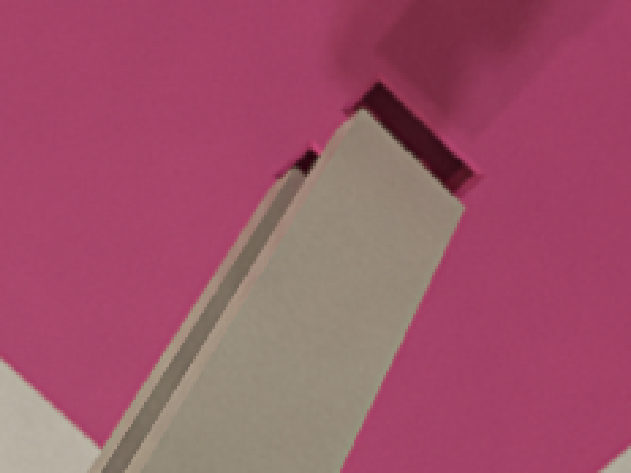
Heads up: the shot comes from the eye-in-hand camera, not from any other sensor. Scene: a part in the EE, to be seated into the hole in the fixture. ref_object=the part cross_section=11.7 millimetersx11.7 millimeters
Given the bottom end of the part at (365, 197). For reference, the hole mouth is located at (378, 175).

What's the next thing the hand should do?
Tilt the part's tail end 13 deg to the right and 15 deg toward the viewer, pivoting on its leading end. Move the part 0.0009 m to the right and 0.0013 m away from the viewer. Then slide it straight in.
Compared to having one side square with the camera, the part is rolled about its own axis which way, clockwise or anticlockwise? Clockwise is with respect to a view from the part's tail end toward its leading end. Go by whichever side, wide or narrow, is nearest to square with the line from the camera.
clockwise
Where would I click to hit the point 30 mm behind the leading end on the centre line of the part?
(247, 408)
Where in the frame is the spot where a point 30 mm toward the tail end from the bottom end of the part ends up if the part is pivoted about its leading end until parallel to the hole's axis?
(352, 325)
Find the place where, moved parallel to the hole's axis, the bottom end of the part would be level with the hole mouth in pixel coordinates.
(369, 160)
